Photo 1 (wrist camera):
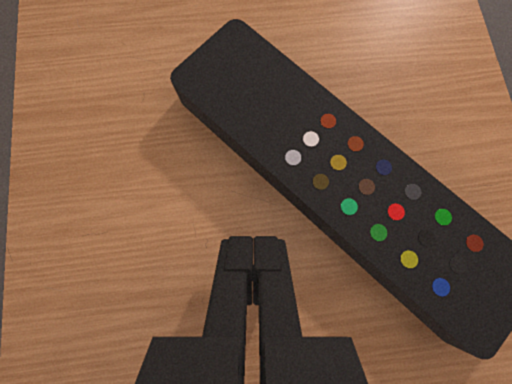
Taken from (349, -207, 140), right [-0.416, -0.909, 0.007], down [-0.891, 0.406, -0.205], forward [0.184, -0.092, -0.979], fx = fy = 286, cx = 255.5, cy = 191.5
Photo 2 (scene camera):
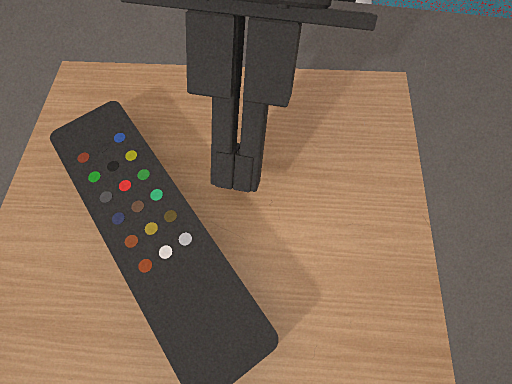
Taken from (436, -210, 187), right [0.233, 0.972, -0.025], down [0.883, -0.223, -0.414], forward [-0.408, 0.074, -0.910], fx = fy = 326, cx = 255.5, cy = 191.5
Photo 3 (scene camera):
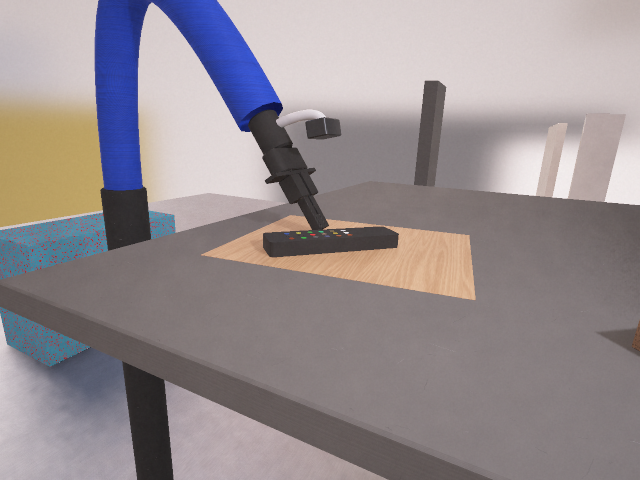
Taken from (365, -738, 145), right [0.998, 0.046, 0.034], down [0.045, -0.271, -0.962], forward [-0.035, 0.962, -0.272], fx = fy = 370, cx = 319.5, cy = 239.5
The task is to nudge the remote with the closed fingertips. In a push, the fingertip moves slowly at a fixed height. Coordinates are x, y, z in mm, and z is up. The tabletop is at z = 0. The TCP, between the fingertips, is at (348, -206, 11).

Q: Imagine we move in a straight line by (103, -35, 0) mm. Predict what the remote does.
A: It slides, and turns clockwise by about 25° (seen from above).
